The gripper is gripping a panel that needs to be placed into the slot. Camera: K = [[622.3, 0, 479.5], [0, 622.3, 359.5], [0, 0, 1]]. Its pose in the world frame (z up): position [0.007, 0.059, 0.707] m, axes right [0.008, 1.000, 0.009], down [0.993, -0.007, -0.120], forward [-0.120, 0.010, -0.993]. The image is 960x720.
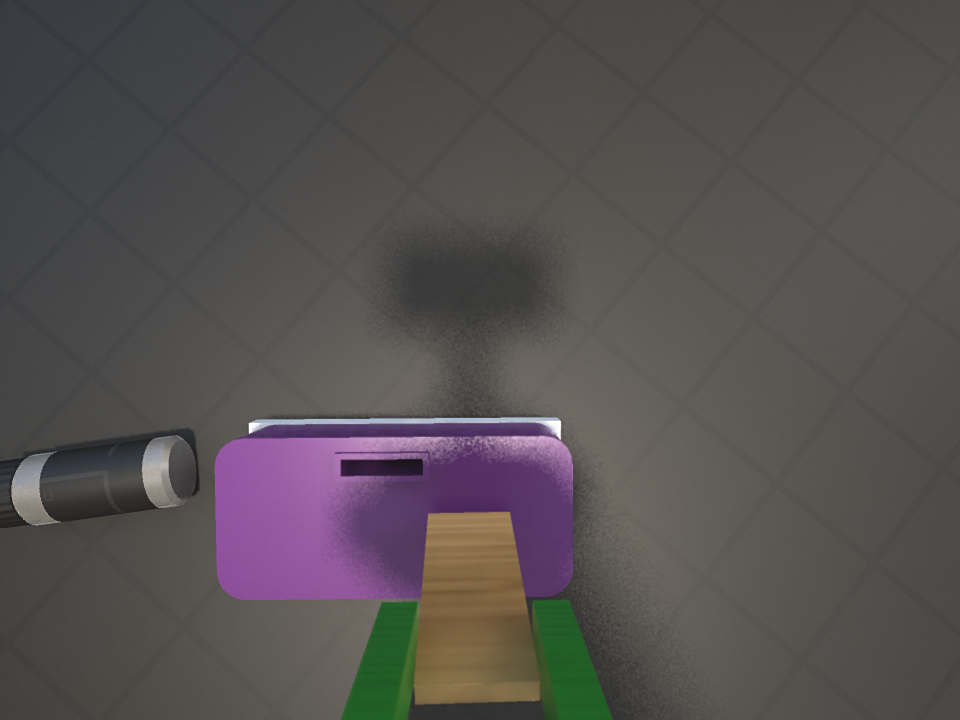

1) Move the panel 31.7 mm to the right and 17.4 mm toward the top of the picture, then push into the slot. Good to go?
Not yet. That move goes the wrong way. Tilt the panel's back end 11.7° toward the top of the picture, pivoting on its tip. Shift the panel 31.7 mm to the left and 17.4 mm toward the top of the picture. Then guide it straight in.
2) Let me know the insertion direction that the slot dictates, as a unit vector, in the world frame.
[-0.15, 0.00, -0.99]
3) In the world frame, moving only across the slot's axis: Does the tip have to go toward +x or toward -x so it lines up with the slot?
-x
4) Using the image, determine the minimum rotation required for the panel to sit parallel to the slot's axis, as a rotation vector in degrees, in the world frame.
[2, -12, 0]
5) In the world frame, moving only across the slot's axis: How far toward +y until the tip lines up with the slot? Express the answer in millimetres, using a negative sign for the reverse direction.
-31.6
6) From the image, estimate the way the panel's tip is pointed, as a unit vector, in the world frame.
[-0.35, -0.03, -0.94]
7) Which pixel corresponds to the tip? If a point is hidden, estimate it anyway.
[469, 519]
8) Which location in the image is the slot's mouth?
[381, 467]
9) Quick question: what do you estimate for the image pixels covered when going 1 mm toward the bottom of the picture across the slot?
2.7
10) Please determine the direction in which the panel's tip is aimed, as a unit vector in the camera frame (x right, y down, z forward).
[-0.04, -0.24, 0.97]
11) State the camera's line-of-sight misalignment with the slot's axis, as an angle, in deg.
14.4°
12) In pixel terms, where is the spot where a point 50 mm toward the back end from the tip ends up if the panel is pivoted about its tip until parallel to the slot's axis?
[467, 571]
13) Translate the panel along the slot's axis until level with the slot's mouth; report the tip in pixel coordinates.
[469, 514]
